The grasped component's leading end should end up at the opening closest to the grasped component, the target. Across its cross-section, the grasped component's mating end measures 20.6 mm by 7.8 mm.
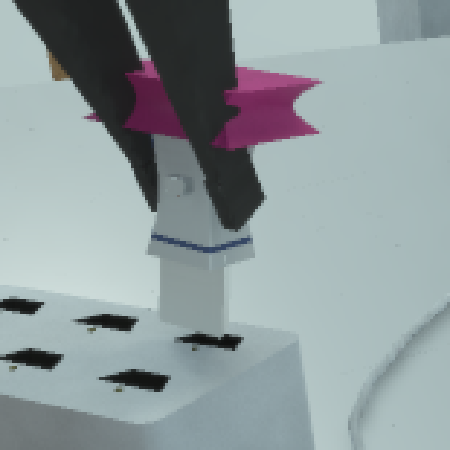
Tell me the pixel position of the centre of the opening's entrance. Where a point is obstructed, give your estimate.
(213, 339)
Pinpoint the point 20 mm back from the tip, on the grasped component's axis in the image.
(201, 251)
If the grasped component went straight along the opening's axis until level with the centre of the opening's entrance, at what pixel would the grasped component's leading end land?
(201, 337)
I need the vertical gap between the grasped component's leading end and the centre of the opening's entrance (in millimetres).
3 mm
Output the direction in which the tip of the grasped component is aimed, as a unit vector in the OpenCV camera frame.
[-0.10, 0.94, 0.32]
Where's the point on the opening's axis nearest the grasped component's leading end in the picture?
(211, 328)
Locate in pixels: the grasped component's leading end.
(199, 326)
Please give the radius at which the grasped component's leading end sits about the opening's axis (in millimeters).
4 mm
